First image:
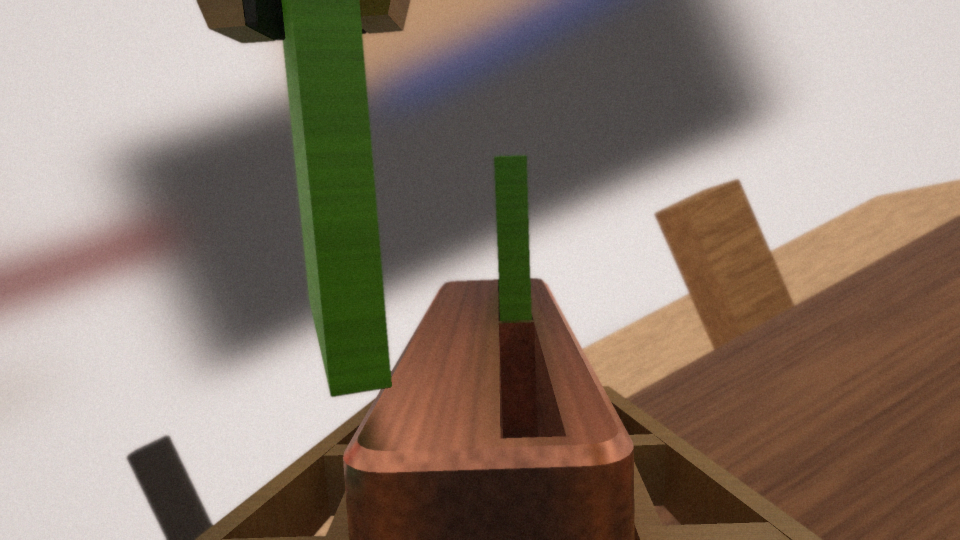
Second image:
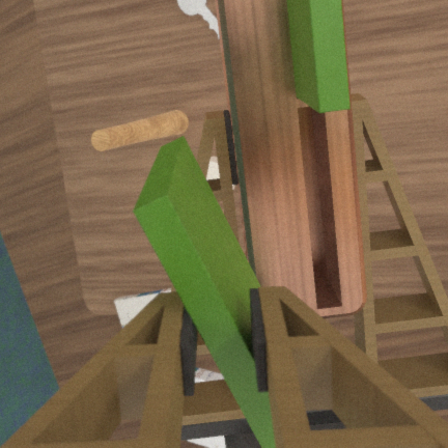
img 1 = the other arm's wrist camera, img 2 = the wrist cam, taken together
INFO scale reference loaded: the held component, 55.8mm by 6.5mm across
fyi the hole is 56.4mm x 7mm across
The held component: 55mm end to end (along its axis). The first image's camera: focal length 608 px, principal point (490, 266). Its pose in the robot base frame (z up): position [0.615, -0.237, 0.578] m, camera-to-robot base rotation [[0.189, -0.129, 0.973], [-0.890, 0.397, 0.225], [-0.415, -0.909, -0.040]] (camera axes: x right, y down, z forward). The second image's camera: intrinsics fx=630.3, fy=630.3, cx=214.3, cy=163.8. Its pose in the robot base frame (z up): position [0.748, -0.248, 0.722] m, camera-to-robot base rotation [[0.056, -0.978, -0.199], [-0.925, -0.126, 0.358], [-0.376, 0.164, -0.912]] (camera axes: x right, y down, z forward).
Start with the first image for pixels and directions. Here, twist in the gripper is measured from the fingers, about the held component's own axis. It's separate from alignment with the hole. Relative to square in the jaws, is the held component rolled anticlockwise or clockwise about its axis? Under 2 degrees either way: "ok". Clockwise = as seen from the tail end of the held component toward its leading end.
Anticlockwise

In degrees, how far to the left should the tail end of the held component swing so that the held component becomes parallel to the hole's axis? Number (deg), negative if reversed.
-1

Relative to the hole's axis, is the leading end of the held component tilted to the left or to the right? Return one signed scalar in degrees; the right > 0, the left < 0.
1

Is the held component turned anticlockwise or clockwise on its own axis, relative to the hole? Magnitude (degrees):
19 degrees anticlockwise

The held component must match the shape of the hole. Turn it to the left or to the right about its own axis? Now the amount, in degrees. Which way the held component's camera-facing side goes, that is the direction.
19 degrees left

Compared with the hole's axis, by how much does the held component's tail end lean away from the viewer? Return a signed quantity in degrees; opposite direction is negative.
-1

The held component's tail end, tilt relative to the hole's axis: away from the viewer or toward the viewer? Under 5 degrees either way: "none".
none

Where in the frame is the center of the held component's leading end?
(339, 333)

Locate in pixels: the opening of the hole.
(522, 362)

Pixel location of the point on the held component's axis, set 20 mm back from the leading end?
(326, 198)

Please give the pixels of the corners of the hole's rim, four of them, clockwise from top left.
(498, 323), (534, 322), (566, 436), (500, 438)

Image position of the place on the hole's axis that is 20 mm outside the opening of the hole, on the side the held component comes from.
(517, 231)

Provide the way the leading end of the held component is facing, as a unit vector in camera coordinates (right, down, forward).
[0.06, 0.99, 0.15]

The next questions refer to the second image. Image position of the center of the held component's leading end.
(221, 235)

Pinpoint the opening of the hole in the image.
(320, 210)

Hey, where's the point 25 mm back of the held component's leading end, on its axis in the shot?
(222, 273)

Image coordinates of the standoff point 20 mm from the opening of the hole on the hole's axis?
(335, 233)

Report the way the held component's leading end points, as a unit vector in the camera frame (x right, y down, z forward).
[0.00, -0.23, 0.97]

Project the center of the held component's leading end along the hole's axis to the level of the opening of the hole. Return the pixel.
(220, 228)

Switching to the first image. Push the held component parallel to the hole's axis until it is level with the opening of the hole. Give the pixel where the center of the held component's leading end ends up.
(342, 372)
